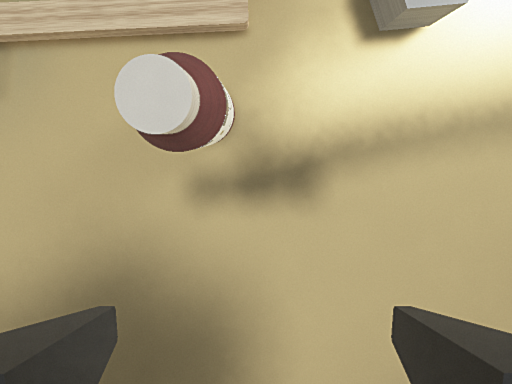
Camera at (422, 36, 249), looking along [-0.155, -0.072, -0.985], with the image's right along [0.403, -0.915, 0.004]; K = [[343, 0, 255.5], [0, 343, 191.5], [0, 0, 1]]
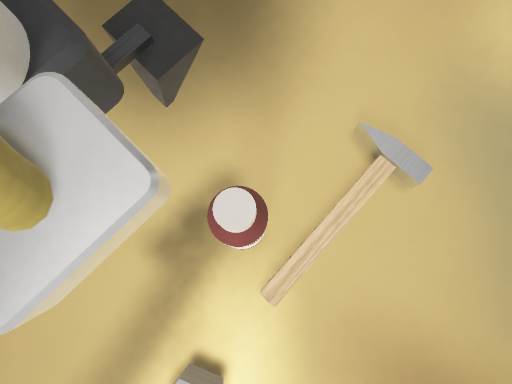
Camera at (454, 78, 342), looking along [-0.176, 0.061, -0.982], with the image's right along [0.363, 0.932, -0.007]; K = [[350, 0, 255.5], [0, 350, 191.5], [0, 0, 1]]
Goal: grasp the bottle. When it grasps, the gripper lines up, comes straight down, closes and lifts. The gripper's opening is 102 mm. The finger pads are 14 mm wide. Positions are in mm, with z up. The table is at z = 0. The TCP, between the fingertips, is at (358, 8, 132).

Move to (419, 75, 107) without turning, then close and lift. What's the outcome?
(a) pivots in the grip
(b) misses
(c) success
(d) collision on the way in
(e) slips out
c

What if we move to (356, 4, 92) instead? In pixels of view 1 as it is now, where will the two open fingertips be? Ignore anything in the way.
(155, 284) and (364, 284)

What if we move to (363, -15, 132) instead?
(178, 333) and (452, 333)

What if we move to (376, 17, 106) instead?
(134, 247) and (369, 247)

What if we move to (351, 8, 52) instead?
(165, 260) and (334, 260)
